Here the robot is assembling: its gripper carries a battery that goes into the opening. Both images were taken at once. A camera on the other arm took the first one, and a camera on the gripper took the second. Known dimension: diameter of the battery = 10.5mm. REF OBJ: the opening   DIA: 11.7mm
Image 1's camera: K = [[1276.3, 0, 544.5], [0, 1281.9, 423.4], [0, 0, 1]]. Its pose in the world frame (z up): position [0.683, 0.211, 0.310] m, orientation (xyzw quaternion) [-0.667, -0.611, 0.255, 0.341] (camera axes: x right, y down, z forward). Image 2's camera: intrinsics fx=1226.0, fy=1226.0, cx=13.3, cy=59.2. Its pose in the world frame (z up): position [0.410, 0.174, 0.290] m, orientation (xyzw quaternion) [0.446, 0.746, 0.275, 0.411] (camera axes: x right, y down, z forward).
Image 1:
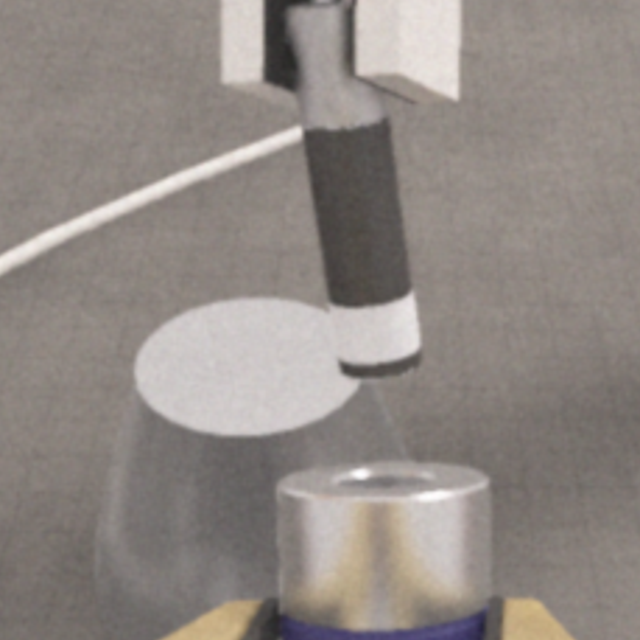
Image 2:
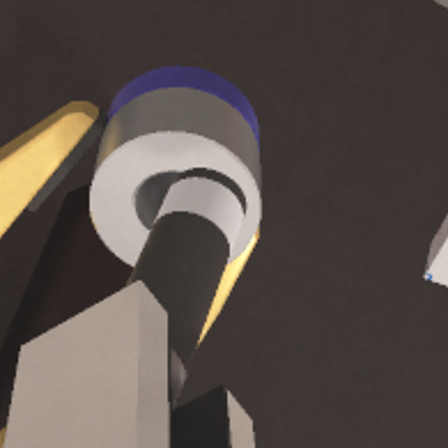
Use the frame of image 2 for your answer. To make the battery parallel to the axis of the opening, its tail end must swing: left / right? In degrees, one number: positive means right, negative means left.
12

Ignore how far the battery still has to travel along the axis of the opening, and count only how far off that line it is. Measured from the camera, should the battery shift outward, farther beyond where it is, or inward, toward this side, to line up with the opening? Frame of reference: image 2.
Outward

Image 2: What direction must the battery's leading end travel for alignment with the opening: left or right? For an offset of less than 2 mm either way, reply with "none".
left

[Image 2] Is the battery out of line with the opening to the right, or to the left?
right

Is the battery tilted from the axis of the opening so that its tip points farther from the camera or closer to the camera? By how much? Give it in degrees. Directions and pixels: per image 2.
closer, 10°

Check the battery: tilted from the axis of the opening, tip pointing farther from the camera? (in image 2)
no
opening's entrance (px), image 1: [384, 478]
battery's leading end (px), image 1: [381, 367]
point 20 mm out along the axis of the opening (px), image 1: [381, 310]
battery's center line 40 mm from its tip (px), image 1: [333, 40]
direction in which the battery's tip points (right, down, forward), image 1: [0.09, 0.92, 0.38]
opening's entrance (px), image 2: [173, 208]
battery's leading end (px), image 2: [208, 197]
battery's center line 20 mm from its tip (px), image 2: [167, 299]
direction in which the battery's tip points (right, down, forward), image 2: [0.37, -0.54, 0.76]
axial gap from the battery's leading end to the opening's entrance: 12 mm
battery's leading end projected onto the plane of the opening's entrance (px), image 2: [211, 152]
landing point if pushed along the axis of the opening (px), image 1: [383, 463]
